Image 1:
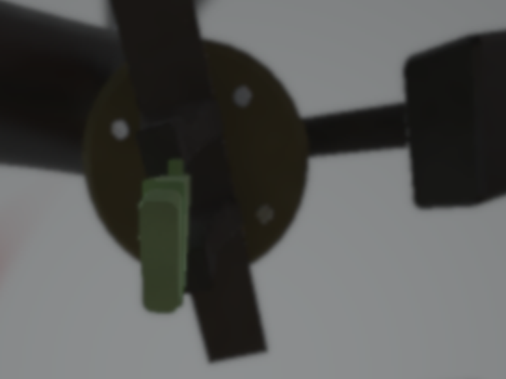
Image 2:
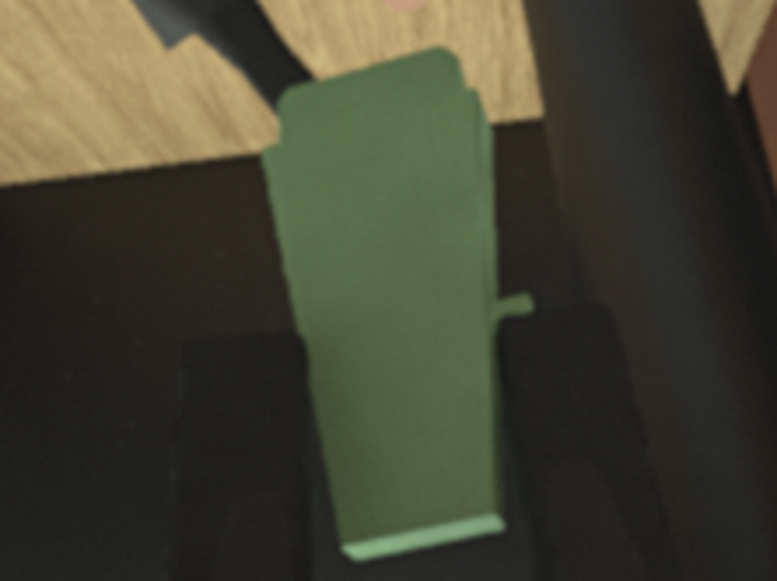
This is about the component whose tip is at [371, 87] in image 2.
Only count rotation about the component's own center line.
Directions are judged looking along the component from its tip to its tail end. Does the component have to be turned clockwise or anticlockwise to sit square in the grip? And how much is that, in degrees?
16 degrees anticlockwise
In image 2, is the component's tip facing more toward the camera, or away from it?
away
